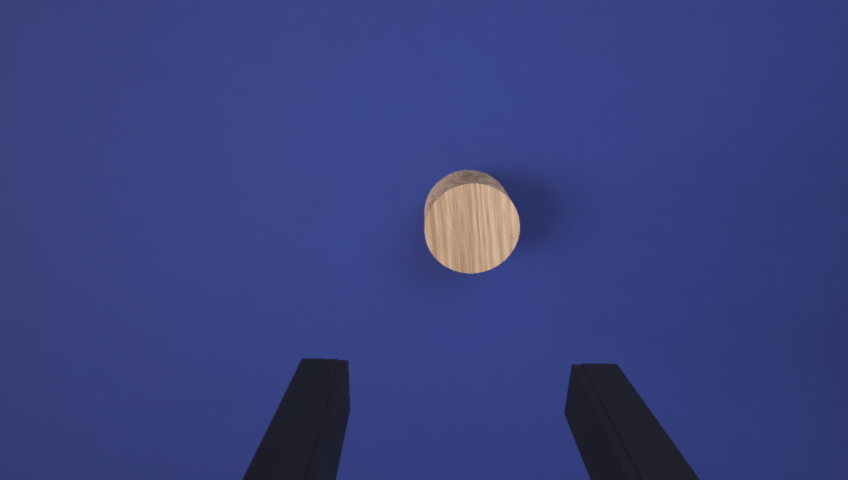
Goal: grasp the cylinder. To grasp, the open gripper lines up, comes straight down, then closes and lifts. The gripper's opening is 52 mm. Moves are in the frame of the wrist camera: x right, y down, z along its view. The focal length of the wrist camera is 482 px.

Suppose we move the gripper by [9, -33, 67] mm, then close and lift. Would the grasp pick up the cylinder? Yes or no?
Yes

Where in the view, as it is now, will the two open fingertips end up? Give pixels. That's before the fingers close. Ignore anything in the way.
[400, 242] and [538, 245]
